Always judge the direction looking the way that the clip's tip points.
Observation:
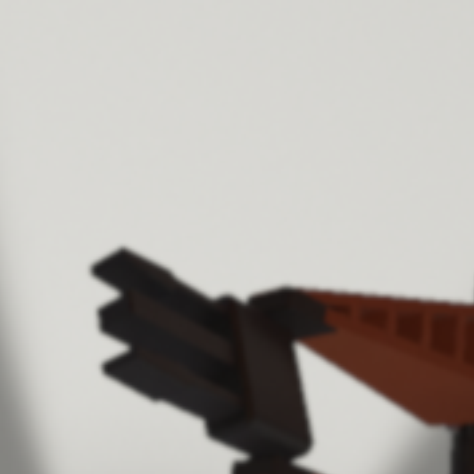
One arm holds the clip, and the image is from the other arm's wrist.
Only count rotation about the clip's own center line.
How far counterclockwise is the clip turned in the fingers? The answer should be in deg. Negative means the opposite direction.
-16
